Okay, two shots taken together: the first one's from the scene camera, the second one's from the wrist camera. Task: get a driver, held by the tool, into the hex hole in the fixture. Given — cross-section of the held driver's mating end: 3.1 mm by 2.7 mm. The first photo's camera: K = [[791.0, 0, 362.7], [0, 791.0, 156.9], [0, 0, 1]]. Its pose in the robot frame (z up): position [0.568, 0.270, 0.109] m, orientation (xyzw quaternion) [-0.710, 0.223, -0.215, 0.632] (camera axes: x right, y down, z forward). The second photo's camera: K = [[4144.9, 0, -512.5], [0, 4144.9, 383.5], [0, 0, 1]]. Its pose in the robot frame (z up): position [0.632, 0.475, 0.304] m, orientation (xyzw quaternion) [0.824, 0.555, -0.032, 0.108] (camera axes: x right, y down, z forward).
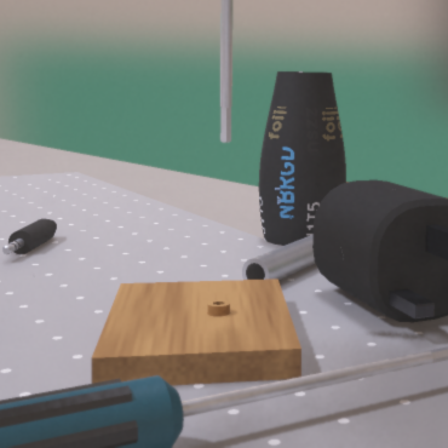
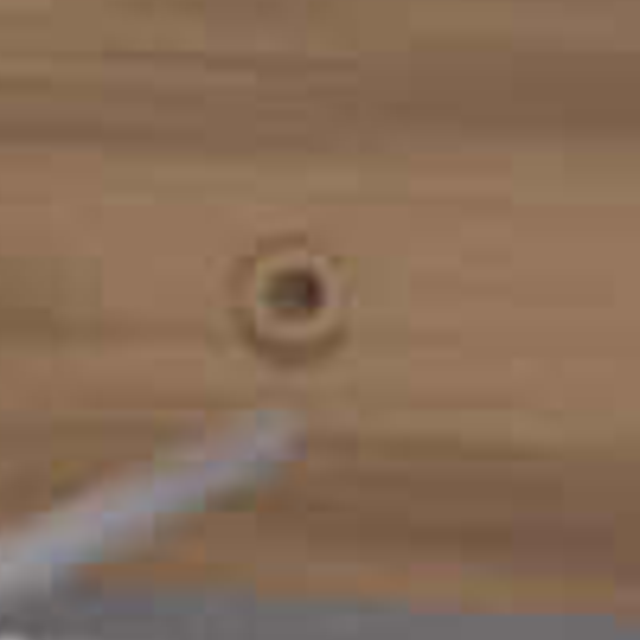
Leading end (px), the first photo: [225, 140]
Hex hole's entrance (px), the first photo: [218, 303]
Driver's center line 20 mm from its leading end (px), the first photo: [226, 69]
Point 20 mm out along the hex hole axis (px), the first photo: [219, 233]
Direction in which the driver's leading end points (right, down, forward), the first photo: [-0.07, 0.93, 0.36]
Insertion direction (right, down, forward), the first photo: [-0.02, 0.99, 0.11]
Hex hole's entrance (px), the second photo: [294, 294]
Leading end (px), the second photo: [273, 432]
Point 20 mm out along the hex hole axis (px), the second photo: [300, 336]
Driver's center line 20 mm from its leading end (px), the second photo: [166, 487]
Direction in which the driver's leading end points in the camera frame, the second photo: [0.42, -0.12, 0.90]
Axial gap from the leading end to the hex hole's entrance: 0.0460 m
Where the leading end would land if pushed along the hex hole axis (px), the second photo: [264, 318]
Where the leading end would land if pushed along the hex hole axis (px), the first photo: [224, 304]
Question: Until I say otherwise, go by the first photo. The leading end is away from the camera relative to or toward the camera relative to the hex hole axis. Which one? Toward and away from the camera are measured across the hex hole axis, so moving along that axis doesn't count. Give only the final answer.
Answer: Toward
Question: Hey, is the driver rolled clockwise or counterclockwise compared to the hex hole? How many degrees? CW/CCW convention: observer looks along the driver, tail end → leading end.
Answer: Can't tell exactly from this view: probably between 20° clockwise and 10° counterclockwise. A closer look or another angle would help.
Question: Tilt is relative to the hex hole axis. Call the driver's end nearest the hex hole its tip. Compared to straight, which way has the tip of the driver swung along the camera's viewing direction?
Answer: Away from the camera
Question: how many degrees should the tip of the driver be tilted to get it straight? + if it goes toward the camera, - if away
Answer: +15°
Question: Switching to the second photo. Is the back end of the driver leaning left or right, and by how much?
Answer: Left, 15°
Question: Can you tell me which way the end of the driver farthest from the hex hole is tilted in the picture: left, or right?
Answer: Left
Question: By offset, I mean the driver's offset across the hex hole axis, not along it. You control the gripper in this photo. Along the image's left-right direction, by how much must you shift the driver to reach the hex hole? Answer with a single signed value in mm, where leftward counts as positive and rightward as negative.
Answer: -1.8 mm
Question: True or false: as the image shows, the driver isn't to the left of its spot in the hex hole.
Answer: False
